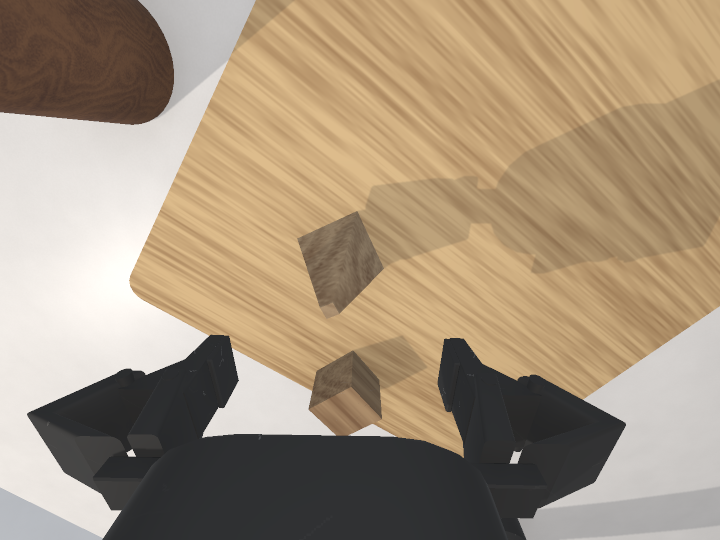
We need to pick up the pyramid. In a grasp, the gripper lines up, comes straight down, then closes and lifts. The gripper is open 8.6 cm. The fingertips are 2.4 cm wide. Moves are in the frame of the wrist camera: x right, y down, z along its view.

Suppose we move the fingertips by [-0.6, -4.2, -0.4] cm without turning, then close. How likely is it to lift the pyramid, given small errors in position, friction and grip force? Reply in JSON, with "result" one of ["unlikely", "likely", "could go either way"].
{"result": "could go either way"}

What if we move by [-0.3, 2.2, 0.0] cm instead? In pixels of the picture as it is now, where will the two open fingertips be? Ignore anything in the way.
[226, 411] and [432, 414]

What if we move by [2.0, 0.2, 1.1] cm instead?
[289, 355] and [478, 357]

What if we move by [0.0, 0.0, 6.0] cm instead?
[276, 328] and [413, 330]

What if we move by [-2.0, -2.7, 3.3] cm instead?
[223, 288] and [384, 291]

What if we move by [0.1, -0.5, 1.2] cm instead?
[249, 340] and [435, 342]

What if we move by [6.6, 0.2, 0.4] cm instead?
[390, 359] and [590, 362]

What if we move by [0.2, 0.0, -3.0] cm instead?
[199, 388] and [474, 392]
